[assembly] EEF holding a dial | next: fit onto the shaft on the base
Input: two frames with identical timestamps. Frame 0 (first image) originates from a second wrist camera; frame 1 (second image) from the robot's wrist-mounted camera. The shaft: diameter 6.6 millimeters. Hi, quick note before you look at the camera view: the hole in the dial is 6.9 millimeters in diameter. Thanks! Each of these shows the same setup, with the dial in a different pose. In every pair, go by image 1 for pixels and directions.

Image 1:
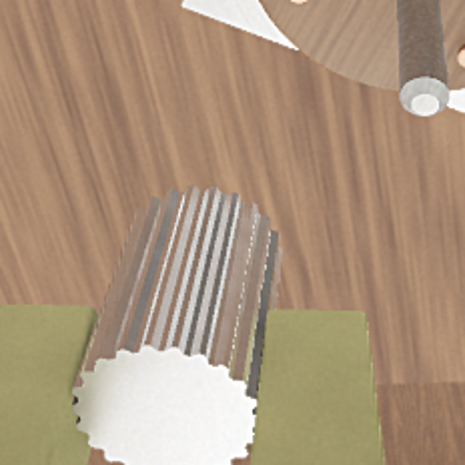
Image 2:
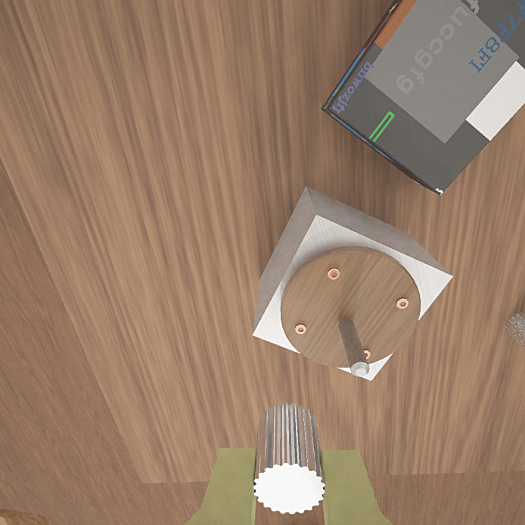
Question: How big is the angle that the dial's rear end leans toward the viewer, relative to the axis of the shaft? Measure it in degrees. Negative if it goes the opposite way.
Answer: 4
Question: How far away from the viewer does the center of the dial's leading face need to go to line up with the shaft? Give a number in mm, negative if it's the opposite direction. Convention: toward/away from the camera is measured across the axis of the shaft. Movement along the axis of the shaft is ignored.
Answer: -5.6
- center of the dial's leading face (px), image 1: (204, 246)
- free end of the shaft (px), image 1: (425, 104)

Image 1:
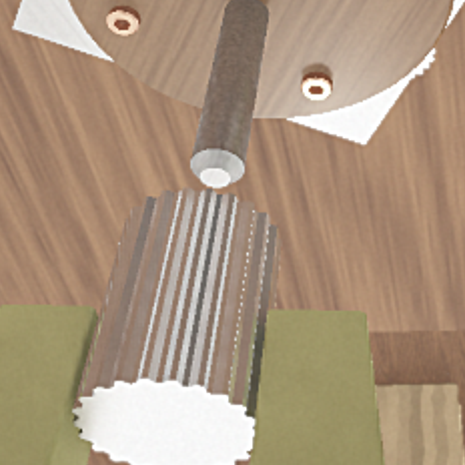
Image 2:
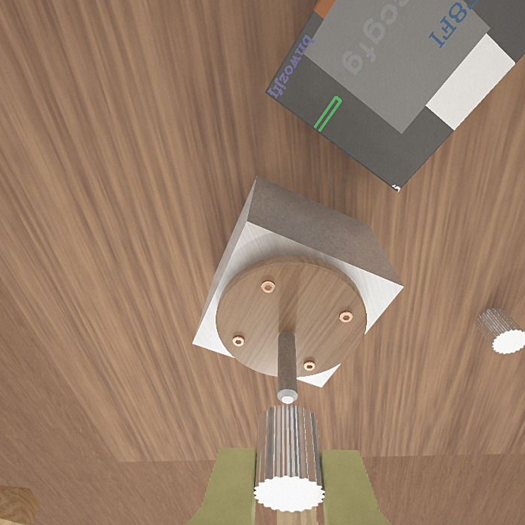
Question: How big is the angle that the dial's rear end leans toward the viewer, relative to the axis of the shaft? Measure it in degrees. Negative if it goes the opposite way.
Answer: 0
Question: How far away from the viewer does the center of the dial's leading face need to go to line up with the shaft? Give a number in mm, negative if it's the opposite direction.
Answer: 0.0
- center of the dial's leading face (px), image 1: (203, 237)
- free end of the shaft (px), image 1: (215, 177)

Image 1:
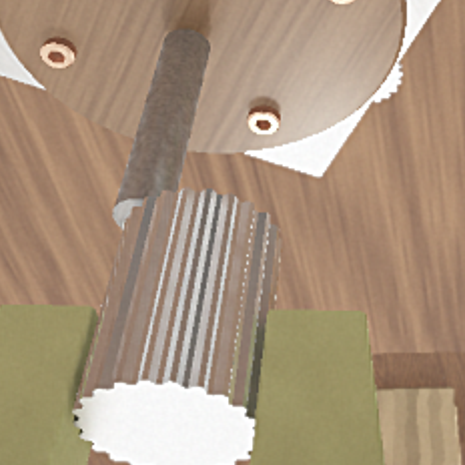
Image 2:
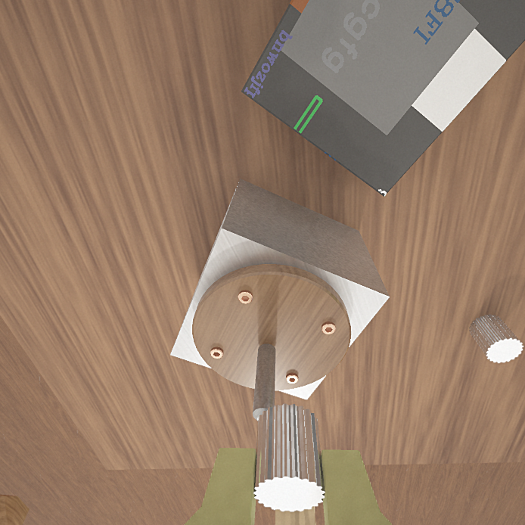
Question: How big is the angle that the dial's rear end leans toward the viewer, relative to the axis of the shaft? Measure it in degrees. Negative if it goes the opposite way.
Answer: 0
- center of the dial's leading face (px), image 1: (203, 237)
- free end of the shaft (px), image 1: (138, 229)
